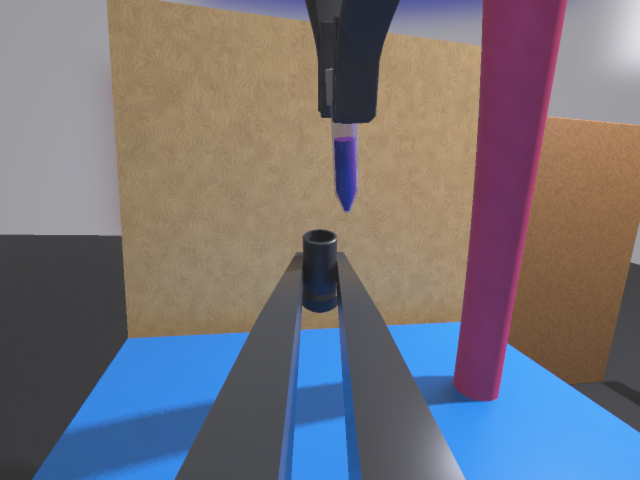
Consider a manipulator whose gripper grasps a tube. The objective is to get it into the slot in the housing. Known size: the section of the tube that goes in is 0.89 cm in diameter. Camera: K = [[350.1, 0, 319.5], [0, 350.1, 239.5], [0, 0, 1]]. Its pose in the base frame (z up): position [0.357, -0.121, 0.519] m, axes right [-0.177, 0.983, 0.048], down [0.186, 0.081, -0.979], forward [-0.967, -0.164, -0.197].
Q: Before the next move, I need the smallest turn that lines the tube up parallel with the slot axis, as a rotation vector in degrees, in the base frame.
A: [-3, -2, 1]
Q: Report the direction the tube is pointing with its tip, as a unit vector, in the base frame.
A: [-0.30, 0.06, -0.95]
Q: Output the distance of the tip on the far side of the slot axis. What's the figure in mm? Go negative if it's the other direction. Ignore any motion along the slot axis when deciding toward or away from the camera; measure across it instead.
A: 5.1
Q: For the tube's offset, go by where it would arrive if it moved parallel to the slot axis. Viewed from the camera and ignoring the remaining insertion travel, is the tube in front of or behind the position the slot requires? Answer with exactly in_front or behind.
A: behind
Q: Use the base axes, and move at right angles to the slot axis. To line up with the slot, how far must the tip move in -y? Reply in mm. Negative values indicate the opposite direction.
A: 9.5
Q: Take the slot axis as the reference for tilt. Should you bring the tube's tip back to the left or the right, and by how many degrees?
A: The left, 4°
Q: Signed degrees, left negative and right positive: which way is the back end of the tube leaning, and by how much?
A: -4°
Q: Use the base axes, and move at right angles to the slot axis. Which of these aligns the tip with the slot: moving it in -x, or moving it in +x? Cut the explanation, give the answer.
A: +x
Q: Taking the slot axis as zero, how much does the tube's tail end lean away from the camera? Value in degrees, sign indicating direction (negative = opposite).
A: -2
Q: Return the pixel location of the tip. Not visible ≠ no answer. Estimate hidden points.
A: (346, 212)
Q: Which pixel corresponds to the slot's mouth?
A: (319, 236)
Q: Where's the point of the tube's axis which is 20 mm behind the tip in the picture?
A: (345, 161)
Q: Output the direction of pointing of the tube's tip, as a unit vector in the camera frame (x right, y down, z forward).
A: [0.06, 0.88, 0.46]
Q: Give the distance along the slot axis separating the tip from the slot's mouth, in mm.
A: 8.1
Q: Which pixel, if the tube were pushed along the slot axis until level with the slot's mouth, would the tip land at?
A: (346, 231)
